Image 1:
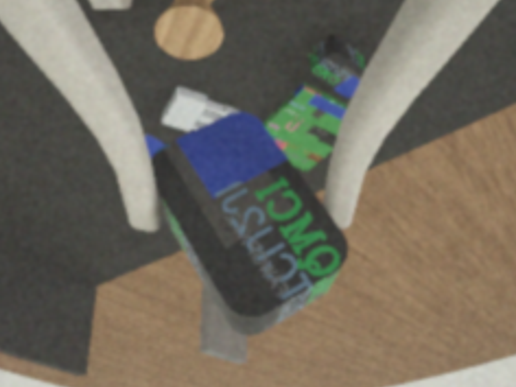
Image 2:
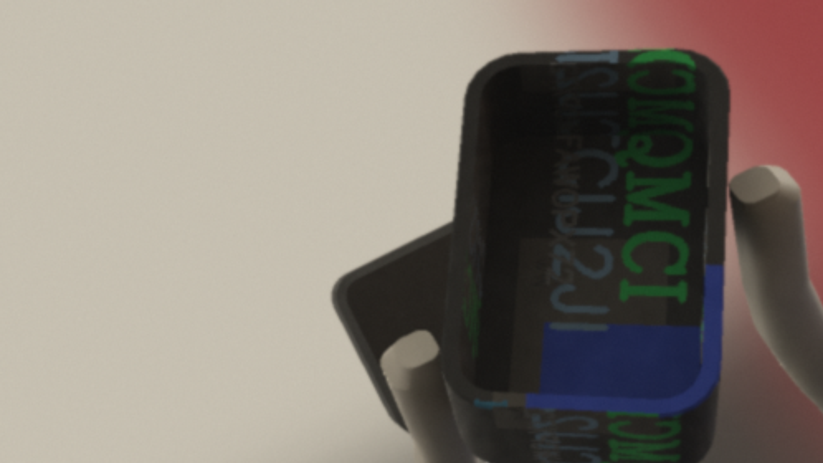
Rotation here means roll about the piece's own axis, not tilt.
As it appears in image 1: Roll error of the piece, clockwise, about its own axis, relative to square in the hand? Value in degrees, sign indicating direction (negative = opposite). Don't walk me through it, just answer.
-31
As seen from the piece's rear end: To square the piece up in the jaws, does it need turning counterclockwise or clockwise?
Clockwise
